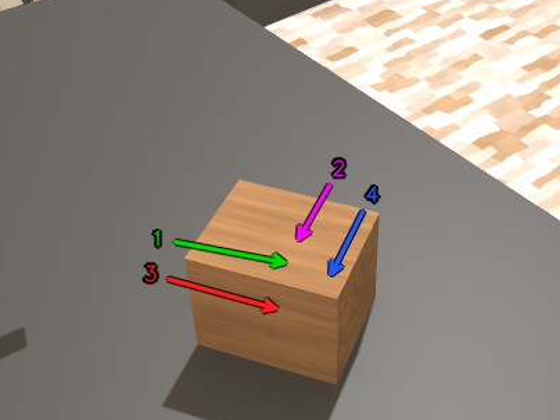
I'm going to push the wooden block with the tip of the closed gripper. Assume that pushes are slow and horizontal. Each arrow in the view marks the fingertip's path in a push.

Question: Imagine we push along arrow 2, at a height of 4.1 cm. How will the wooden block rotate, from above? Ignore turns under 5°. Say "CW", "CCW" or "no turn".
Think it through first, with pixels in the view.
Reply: The push goes from [329, 185] to [299, 238].
In the view, it goes mostly down.
The center of mass is at [286, 279]. Projected to the push's height, it's at [286, 262].
The push's line passes through the center of mass.
Pushing down, through the center of mass, slides it with almost no turn.
Answer: no turn
